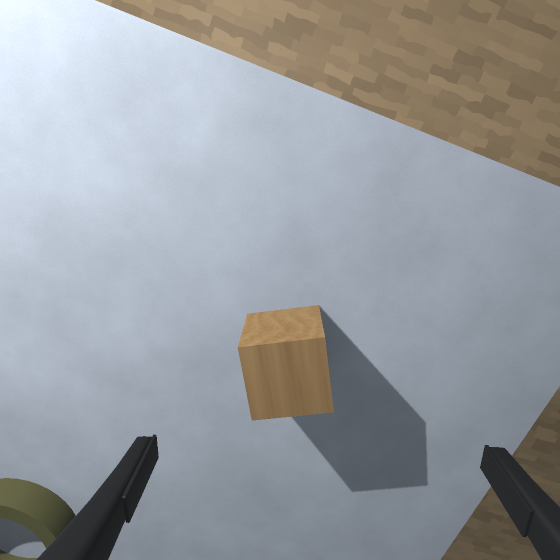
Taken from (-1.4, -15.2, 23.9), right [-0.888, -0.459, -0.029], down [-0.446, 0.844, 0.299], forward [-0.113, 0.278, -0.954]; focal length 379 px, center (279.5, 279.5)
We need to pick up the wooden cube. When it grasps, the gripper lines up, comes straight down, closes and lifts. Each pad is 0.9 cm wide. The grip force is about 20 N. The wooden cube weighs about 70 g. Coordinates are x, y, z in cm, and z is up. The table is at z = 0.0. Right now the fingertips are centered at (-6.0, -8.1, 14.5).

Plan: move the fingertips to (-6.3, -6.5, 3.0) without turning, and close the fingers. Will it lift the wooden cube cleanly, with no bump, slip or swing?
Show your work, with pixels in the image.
Open fingertips: (215, 331) and (377, 335)
Their height above the table: 3.0 cm
Way in: clear.
The fingers overlap it by 1.9 cm from their tips.
Width at the pads: 4.8 cm
Once gripped, the pads press on it head-on.
Weight: about 70 g
Center of mass: (287, 359), 2.2 cm horizontally from the middle of where it's gripped
The pads can hold that.
Answer: Yes.

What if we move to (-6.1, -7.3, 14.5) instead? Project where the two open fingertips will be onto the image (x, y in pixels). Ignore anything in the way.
(150, 466) and (467, 476)

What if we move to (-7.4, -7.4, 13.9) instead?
(193, 465) and (494, 475)

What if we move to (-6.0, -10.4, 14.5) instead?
(186, 389) and (530, 398)
